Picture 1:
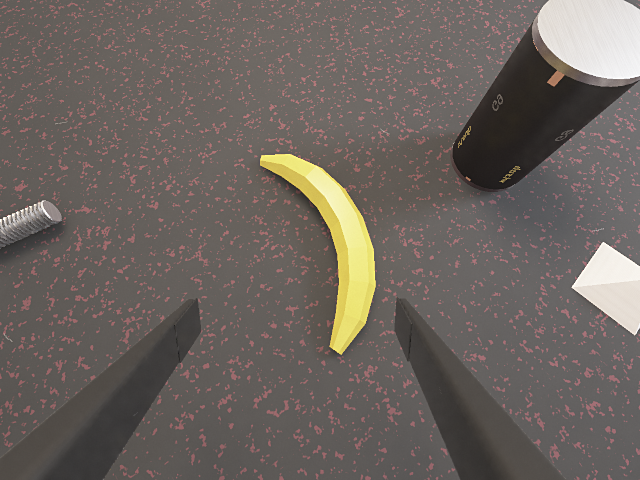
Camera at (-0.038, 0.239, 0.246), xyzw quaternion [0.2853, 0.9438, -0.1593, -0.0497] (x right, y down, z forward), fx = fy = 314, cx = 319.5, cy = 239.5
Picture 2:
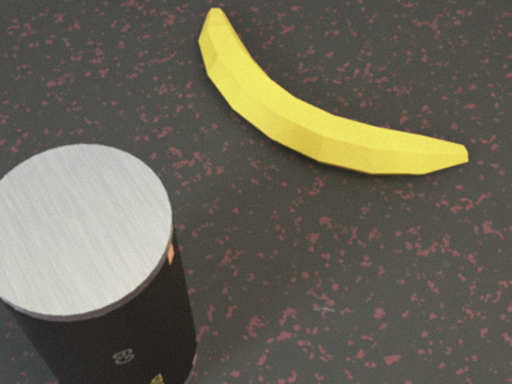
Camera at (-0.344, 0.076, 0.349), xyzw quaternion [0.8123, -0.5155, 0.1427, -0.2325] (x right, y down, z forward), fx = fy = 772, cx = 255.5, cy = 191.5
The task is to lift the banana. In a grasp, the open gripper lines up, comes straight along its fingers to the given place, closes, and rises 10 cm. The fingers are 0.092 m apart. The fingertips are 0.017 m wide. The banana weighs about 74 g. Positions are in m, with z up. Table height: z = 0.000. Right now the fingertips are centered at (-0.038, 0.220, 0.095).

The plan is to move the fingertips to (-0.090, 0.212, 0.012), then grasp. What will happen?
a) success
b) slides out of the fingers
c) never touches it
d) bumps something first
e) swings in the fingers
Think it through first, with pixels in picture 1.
Open fingertips: (296, 278) and (417, 277)
Their height above the table: 0.012 m
Way in: clear.
The fingers overlap it by 0.018 m from their tips.
Width at the pads: 0.027 m
Once gripped, the pads press on it head-on.
Weight: about 74 g
Center of mass: (333, 228)
The pads can hold that.
Answer: a

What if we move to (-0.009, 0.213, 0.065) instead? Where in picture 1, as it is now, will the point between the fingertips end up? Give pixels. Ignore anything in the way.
(248, 338)

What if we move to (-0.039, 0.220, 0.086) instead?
(298, 315)

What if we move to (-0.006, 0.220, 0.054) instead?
(253, 354)

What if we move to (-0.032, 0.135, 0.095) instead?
(202, 186)
